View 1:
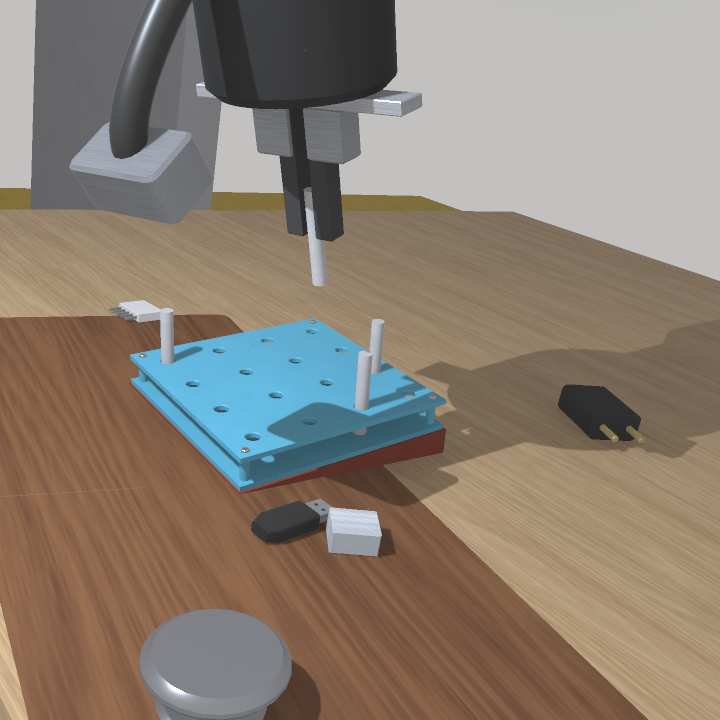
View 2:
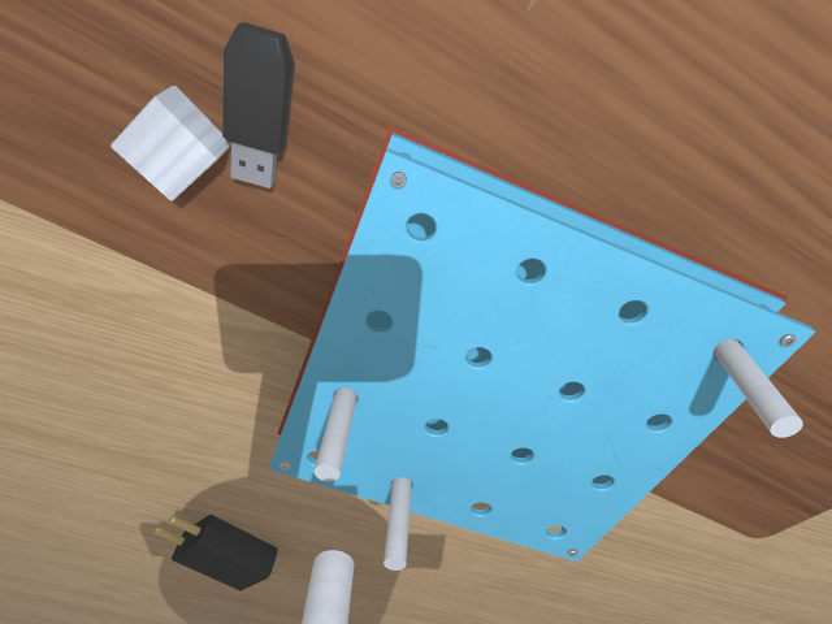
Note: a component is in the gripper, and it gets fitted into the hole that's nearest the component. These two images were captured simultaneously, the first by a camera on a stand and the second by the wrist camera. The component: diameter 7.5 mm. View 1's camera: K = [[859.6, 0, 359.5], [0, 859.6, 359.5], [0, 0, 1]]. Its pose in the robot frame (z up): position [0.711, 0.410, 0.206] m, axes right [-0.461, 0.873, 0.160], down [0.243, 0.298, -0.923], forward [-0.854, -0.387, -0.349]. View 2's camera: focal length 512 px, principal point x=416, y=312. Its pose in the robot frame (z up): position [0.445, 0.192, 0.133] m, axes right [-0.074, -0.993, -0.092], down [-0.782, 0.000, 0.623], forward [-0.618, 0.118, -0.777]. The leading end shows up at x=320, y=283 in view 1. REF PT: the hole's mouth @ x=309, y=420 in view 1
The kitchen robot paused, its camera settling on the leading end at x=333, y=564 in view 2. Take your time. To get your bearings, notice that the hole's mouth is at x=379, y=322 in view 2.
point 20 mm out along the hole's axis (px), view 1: x=311, y=386
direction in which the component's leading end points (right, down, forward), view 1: [0.06, 0.87, 0.49]
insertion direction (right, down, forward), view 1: [-0.07, 0.91, 0.41]
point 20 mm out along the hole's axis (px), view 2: x=370, y=363
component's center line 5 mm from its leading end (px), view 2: x=330, y=589
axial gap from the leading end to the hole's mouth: 75.7 mm
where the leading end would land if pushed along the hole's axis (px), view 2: x=379, y=330
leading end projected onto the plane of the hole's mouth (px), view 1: x=313, y=418
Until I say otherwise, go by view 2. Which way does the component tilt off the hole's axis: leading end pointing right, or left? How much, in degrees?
2° left
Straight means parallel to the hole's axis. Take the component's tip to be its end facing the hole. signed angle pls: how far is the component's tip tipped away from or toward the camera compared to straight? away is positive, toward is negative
+9°
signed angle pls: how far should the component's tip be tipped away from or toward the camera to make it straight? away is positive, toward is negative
-9°
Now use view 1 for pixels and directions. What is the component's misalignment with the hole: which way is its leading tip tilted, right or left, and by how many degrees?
Right, 8 degrees
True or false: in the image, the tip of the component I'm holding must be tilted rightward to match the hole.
False
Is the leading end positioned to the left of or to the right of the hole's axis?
right
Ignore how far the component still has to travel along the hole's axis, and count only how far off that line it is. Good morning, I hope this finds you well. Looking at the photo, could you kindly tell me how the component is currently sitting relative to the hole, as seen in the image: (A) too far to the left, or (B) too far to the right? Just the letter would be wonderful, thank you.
B
